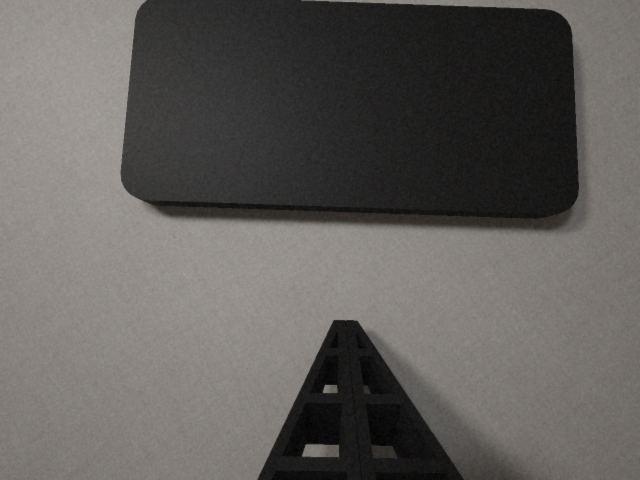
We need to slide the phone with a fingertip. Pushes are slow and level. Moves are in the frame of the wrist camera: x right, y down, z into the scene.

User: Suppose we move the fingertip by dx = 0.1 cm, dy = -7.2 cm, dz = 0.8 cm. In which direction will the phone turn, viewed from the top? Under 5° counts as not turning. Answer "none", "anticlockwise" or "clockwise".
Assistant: none
